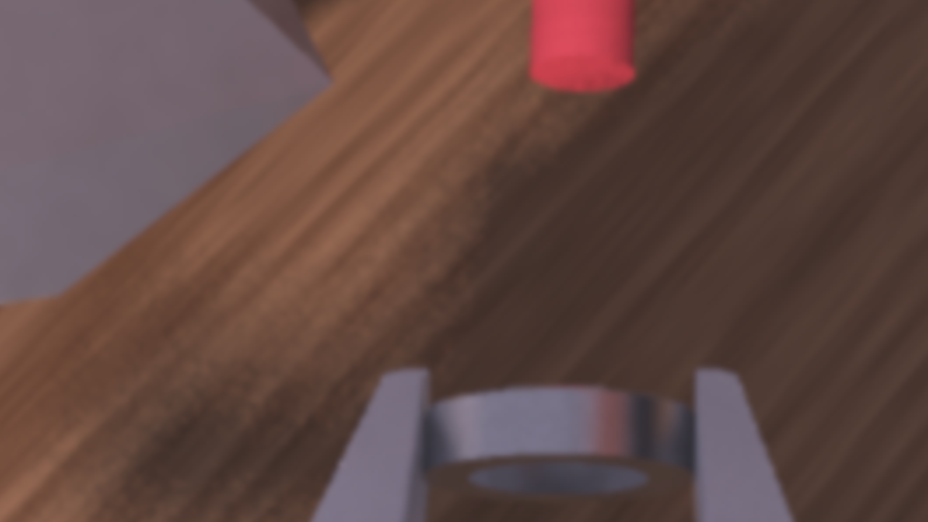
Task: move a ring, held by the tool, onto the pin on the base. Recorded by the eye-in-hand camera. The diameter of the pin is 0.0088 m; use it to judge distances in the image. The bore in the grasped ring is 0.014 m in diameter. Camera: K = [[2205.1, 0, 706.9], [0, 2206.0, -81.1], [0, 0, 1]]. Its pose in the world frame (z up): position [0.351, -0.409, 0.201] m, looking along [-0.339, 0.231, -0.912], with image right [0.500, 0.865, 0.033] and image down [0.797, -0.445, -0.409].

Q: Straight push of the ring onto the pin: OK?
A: Yes. It's lined up and straight, so guide it straight on.
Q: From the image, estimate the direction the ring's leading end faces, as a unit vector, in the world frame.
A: [-0.87, 0.49, 0.00]
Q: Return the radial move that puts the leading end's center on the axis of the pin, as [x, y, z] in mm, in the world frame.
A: [0.6, 1.1, -0.5]
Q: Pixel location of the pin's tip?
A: (582, 73)
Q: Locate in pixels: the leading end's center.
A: (560, 414)
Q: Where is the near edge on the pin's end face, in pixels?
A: (582, 55)
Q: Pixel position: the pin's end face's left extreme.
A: (530, 72)
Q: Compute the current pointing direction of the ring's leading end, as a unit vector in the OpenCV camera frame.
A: [-0.01, -0.91, 0.41]
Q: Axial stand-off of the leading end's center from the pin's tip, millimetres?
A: 29 mm
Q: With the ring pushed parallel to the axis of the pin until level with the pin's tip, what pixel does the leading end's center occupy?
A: (567, 71)
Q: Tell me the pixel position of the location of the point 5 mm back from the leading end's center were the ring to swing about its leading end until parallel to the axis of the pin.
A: (559, 478)
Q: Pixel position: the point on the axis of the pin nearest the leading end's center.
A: (576, 416)
